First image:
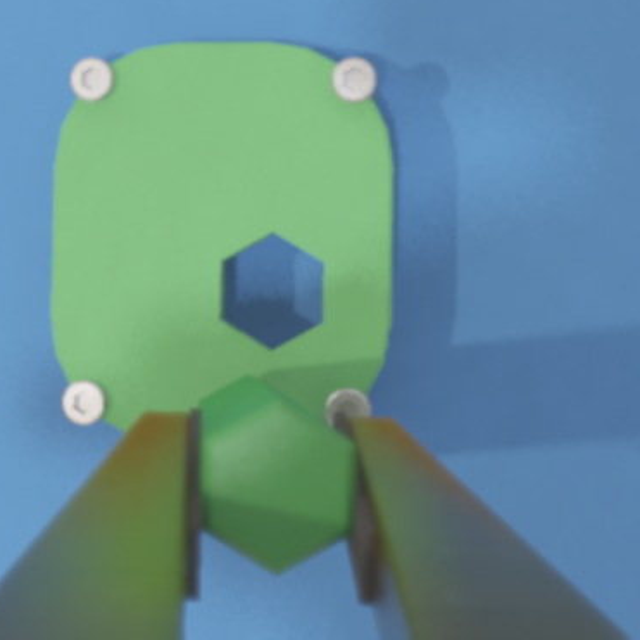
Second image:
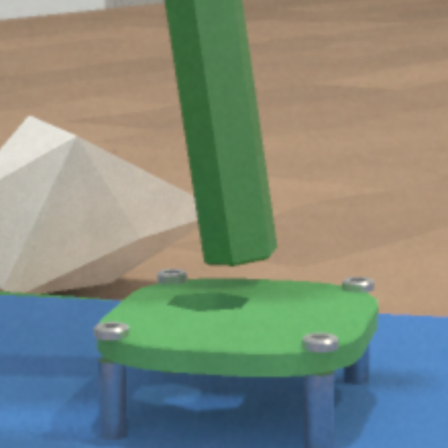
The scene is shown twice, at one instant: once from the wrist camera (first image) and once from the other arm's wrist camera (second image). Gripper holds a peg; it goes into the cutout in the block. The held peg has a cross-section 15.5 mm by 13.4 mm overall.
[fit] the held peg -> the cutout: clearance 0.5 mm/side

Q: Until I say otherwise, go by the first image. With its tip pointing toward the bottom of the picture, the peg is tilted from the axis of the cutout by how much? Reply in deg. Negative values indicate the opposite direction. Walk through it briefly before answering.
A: Tip at (247, 430)
50 mm back along its center line: (262, 458)
If it were straight, that would be at (195, 465)
The difference has a component of 8.1 px toward the top of the picture
At about 9.35 px/mm, that's 8.1 / 9.35 = 0.9 mm
Its back end leans asin(0.9 / 50) = 1° that way, so its tip points toward the bottom of the picture
=> 1
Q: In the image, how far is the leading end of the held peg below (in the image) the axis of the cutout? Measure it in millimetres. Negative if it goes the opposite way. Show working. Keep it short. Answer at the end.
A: Tip at (247, 430), cutout at (271, 291)
Gap along the axis ≈ 4.5 mm
Pushed straight in, it lands at (250, 427)
Its miss has a component of 136.2 px toward the bottom of the picture
Scale that way ≈ 7.22 px/mm
Offset = 136.2 / 7.22 = 18.9 mm
=> 18.9
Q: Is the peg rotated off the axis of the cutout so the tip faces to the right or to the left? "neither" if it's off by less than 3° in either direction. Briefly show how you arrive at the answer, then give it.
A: Tip at (247, 430)
50 mm back along its center line: (262, 458)
If it were straight, that would be at (195, 465)
The difference has a component of 66.3 px to the right
At about 9.22 px/mm, that's 66.3 / 9.22 = 7.2 mm
Its back end leans asin(7.2 / 50) = 8° that way, so its tip points to the left
=> Left
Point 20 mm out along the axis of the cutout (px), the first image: (256, 291)
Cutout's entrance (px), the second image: (208, 301)
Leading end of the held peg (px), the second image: (241, 258)
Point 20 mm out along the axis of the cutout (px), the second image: (208, 197)
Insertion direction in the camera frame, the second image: [0.03, 0.97, 0.24]
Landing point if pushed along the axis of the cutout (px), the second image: (241, 280)
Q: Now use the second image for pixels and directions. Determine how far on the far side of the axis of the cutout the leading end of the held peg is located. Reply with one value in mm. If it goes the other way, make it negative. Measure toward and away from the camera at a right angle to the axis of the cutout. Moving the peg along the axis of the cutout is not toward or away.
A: 18.0
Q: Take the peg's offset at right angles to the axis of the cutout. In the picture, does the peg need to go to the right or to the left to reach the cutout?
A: It needs to go to the left.
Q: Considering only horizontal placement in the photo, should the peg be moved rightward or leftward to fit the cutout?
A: It should be moved leftward.
